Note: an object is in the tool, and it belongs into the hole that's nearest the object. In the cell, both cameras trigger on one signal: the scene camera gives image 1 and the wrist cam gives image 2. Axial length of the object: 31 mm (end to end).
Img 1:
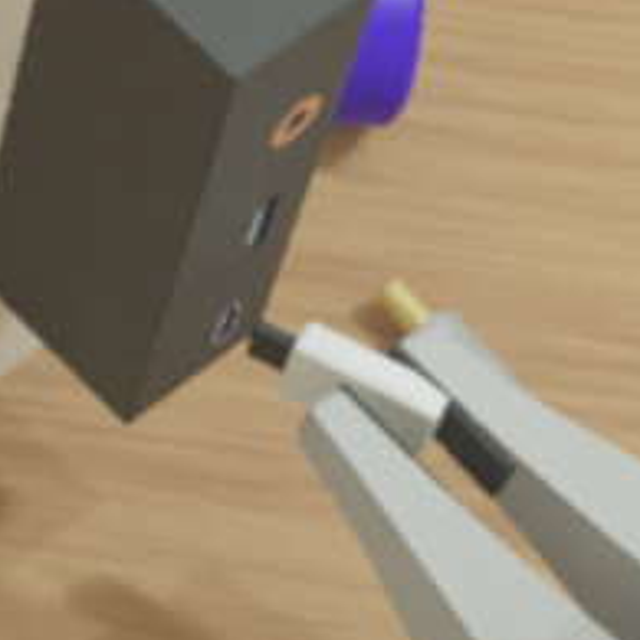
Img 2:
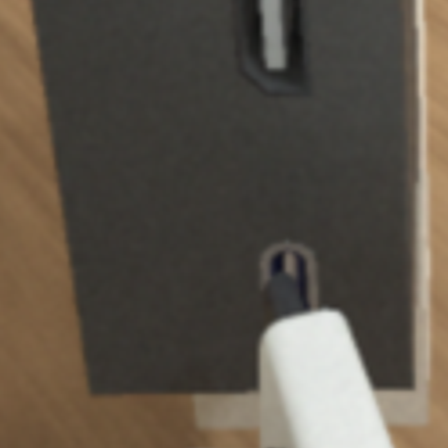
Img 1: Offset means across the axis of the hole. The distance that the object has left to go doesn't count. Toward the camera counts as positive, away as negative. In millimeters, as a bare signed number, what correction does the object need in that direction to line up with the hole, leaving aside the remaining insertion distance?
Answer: -3

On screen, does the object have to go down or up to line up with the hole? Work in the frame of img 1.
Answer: Down

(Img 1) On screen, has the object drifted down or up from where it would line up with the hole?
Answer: Up

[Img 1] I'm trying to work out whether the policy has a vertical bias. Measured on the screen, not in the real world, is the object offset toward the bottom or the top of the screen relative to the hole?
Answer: Top

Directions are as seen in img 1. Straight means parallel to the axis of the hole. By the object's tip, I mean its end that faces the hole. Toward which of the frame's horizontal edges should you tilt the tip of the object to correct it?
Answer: Toward the top edge

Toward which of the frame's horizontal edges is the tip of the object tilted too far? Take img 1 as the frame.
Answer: Toward the bottom edge

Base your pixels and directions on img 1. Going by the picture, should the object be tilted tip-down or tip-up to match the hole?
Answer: tip-up

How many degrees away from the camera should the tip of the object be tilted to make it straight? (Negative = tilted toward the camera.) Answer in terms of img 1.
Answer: 9°
